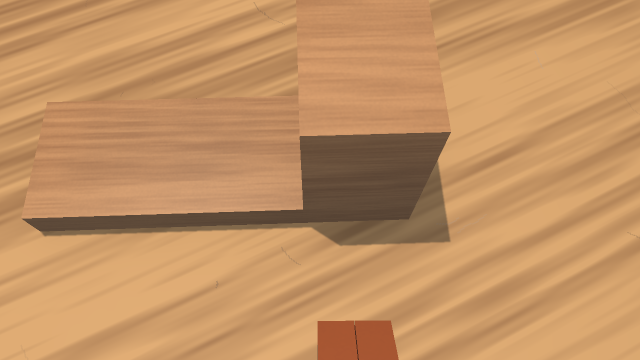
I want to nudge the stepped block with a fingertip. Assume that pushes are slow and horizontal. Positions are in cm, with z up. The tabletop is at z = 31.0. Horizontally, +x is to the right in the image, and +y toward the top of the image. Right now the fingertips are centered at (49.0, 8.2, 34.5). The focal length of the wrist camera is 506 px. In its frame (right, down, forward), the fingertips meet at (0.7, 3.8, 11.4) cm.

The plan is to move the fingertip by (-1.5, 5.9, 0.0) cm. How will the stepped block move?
It slides along with almost no turn.

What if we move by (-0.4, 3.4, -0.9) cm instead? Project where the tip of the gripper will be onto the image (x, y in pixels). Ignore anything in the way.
(331, 219)

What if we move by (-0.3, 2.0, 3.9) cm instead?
(348, 198)

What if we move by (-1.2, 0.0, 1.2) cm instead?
(296, 342)
